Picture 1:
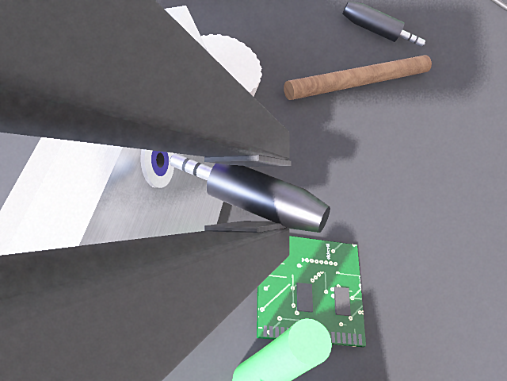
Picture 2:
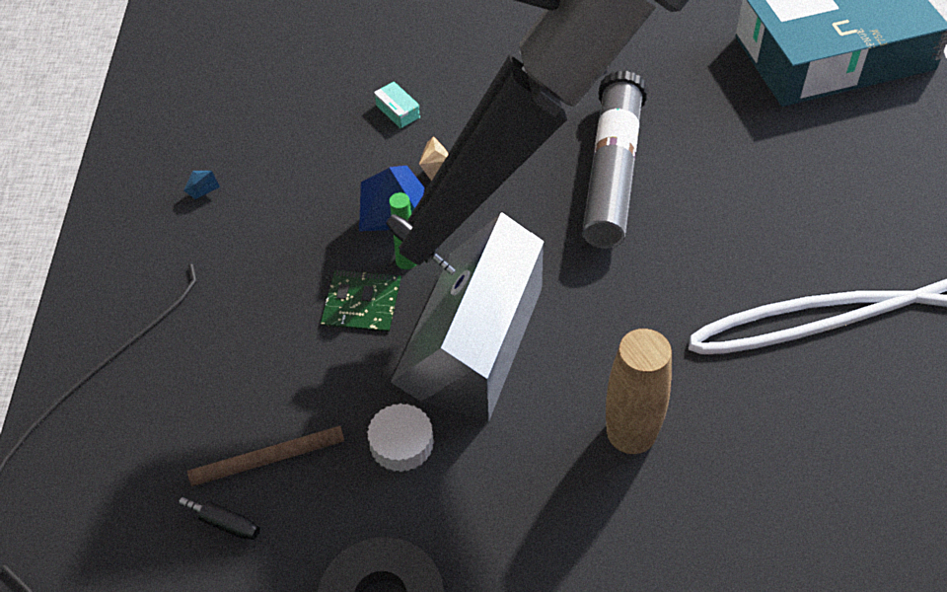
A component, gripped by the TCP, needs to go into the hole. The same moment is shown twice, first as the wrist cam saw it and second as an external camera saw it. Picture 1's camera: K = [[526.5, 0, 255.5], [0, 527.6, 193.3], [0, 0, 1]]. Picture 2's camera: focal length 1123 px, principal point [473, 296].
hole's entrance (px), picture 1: [160, 160]
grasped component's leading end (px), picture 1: [172, 159]
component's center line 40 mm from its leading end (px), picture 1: [310, 213]
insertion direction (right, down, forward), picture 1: [-0.93, 0.00, 0.37]
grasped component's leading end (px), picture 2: [453, 273]
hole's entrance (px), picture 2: [459, 282]
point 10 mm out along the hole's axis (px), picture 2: [443, 271]
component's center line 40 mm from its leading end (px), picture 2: [395, 223]
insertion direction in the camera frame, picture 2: [0.80, 0.54, 0.26]
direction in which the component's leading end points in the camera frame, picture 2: [0.76, 0.65, -0.07]
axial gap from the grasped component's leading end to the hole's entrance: 5.2 mm
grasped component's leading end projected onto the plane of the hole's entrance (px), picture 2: [462, 278]
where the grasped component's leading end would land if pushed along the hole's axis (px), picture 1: [155, 159]
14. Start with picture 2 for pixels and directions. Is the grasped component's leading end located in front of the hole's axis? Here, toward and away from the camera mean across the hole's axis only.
yes
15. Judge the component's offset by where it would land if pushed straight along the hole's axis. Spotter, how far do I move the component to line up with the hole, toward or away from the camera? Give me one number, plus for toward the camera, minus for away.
-0.8 mm
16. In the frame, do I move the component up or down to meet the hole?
down
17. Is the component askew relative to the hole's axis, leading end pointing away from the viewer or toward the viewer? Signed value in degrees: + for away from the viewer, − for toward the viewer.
-19
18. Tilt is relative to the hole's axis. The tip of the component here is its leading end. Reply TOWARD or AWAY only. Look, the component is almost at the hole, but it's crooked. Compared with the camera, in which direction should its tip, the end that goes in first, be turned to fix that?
AWAY
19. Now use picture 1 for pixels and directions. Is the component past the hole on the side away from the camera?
No
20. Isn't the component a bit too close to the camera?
Yes
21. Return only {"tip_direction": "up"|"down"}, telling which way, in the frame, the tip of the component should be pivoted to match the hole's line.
{"tip_direction": "down"}
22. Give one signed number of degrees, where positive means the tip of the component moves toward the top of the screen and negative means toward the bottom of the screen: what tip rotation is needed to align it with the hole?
-20
